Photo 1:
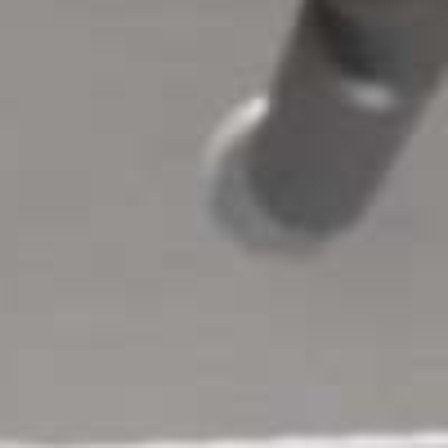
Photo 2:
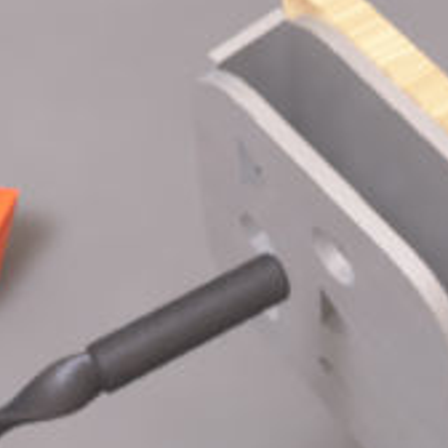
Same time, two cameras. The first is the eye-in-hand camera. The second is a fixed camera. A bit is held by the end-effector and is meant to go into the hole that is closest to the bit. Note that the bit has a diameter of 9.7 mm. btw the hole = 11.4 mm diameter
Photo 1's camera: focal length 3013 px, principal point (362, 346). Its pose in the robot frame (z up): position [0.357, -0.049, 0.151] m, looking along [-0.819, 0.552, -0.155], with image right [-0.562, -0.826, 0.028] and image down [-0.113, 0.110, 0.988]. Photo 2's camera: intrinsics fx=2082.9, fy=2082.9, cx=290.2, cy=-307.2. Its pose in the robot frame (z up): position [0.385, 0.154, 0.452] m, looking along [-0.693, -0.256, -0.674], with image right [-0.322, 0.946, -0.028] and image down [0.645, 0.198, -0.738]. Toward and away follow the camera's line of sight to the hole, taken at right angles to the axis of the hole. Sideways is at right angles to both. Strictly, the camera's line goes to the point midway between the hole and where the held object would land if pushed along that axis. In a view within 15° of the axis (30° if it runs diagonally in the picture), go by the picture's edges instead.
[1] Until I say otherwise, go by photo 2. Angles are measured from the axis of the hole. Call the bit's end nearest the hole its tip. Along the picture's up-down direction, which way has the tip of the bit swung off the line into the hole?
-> Downward
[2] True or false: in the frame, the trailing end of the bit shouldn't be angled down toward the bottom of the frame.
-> False
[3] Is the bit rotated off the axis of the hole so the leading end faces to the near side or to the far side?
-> Near side
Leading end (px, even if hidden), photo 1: (311, 171)
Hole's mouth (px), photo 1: (285, 178)
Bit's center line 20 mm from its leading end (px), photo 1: (343, 103)
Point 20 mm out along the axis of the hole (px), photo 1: (268, 118)
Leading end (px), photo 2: (280, 273)
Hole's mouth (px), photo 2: (332, 256)
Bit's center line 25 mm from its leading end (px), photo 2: (163, 335)
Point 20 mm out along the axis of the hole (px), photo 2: (250, 316)
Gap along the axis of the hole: 11 mm
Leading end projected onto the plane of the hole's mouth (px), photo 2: (323, 242)
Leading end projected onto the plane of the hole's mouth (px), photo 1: (319, 200)
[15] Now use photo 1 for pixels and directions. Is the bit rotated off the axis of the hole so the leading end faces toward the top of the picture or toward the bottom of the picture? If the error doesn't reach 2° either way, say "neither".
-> neither
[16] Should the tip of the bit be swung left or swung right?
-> It should be swung right.
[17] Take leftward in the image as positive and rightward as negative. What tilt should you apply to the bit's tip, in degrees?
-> -9°
